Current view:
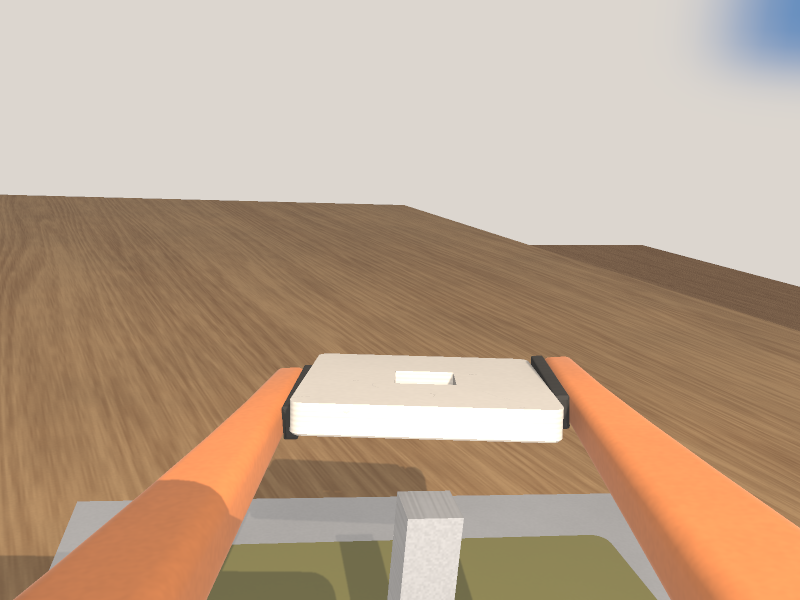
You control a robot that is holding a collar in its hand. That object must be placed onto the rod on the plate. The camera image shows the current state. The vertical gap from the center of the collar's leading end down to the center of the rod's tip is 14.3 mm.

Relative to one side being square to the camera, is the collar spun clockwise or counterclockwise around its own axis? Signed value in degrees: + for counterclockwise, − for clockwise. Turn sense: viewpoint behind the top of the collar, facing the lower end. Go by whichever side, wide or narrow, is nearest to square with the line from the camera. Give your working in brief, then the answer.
Across its lower end, its midline runs from (306, 402) to (542, 409)
Square to the camera, that would run from (306, 402) to (542, 410)
So it's rolled about 1° counterclockwise
Answer: 1

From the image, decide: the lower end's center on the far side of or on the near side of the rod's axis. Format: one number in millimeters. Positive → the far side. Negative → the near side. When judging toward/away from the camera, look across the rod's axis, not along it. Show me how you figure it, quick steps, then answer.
Lower end at (424, 406), rod at (429, 504)
Gap along the axis ≈ 14.3 mm
Pushed straight on, it lands at (415, 497)
Its miss has a component of 5.1 px to the far side
Scale that way ≈ 3.27 px/mm
Offset = 5.1 / 3.27 = 1.6 mm
Answer: 1.6

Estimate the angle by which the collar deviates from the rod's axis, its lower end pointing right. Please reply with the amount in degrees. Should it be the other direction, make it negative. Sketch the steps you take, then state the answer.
Lower end at (424, 406)
10 mm back along its center line: (426, 337)
If it were straight, that would be at (430, 339)
The difference has a component of 4.8 px left
At about 7.13 px/mm, that's 4.8 / 7.13 = 0.7 mm
Its top leans asin(0.7 / 10) = 4° that way, so its lower end points right
Answer: 4

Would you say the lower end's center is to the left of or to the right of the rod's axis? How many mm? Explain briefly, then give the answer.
Lower end at (424, 406), rod at (429, 504)
Gap along the axis ≈ 14.3 mm
Pushed straight on, it lands at (415, 497)
Its miss has a component of 15.2 px left
Scale that way ≈ 6.86 px/mm
Offset = 15.2 / 6.86 = 2.2 mm
Answer: 2.2 mm left

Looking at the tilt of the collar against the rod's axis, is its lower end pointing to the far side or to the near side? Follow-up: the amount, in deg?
7 degrees to the near side

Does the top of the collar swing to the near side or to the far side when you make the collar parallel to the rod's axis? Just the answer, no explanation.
Near side

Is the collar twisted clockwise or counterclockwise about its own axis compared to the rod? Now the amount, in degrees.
12 degrees clockwise

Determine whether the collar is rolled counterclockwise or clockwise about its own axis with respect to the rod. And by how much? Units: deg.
12 degrees clockwise

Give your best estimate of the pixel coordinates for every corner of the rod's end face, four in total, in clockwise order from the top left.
(397, 491), (449, 490), (463, 517), (407, 519)

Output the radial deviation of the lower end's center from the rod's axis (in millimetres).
2.7

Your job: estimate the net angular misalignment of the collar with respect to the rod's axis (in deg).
8
